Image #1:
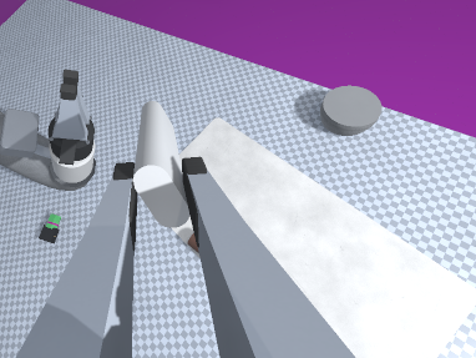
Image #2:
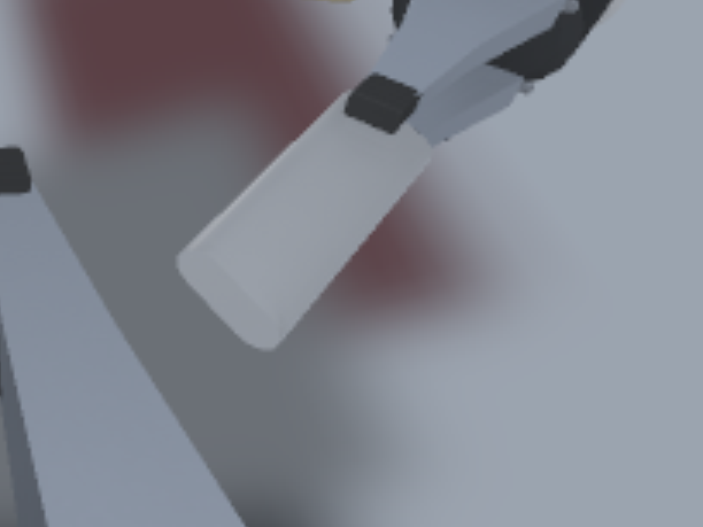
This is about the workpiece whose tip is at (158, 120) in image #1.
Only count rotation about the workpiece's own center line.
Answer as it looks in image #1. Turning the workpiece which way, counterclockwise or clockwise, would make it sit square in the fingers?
Clockwise
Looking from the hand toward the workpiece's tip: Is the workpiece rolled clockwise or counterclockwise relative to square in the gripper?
Counterclockwise
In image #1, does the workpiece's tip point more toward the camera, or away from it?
Away
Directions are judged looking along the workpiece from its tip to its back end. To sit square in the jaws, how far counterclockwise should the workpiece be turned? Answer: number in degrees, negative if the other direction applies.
25
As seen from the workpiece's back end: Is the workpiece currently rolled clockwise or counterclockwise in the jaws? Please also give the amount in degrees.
Counterclockwise, 25°
